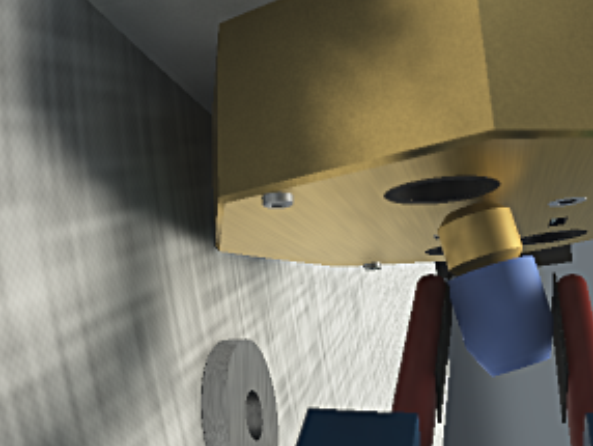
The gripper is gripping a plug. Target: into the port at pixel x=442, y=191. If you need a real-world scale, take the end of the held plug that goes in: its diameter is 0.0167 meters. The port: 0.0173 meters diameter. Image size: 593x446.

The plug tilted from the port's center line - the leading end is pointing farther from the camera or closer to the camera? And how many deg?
1 degree farther
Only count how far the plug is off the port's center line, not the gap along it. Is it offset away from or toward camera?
Away
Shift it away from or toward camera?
Toward
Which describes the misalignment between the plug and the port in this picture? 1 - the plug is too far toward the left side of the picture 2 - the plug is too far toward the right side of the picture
2
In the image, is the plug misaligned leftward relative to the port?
No
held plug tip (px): (470, 210)
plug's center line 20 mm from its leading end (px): (498, 297)
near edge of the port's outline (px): (440, 180)
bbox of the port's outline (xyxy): [398, 179, 485, 201]
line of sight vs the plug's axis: 79 degrees
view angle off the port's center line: 77 degrees
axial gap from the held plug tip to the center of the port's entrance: 1.2 mm
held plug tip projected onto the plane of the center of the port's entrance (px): (469, 204)
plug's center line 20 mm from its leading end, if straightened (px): (481, 300)
